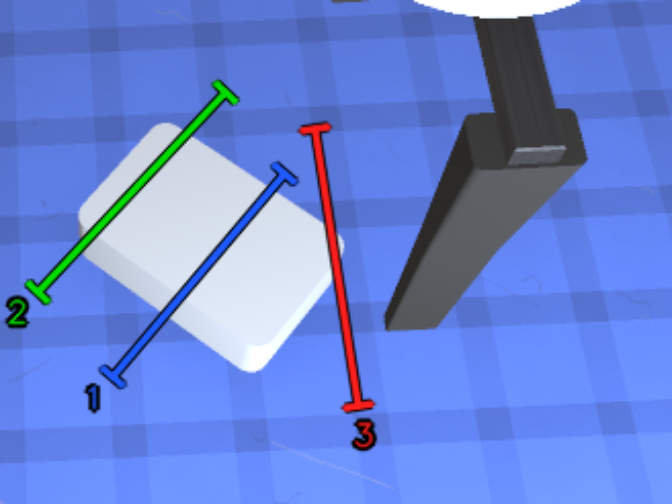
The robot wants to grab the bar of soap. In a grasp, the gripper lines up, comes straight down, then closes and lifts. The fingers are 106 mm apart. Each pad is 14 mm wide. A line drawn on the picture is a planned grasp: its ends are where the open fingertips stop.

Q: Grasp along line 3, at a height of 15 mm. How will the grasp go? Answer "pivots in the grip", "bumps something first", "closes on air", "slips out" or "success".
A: slips out
